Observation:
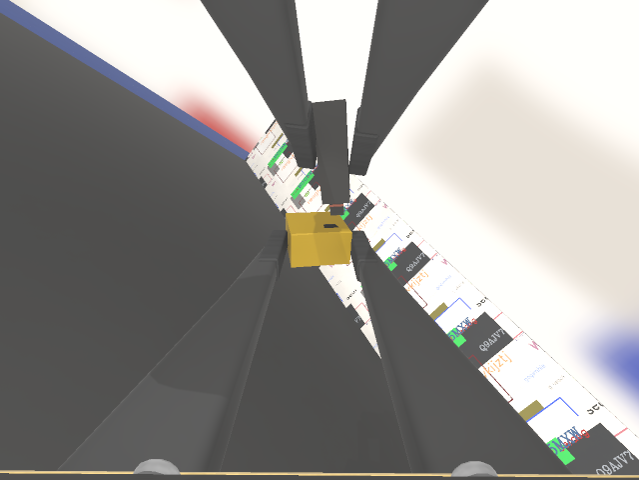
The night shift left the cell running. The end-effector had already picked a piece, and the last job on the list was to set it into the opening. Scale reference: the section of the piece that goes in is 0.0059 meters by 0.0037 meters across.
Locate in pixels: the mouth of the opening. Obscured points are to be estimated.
x=330, y=225

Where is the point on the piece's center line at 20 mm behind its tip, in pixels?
x=334, y=167

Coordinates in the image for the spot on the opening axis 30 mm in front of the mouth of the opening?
x=333, y=159

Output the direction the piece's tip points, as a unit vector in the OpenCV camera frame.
[0.09, 0.92, 0.38]

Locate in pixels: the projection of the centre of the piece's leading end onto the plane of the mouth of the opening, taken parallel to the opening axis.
x=336, y=230

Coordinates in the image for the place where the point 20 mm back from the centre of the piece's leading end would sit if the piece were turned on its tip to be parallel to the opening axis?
x=340, y=167

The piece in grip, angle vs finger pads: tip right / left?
right

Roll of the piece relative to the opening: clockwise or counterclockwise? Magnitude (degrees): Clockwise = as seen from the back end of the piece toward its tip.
Unclear from this view: somewhere between 21° clockwise and 13° counterclockwise. A closer look or another angle would help.

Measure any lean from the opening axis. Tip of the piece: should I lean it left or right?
Left.

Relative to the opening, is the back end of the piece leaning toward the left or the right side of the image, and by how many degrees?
Toward the left side, 7 degrees

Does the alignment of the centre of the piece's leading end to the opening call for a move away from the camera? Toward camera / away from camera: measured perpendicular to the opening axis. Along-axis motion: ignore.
yes

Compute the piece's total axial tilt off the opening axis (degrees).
7
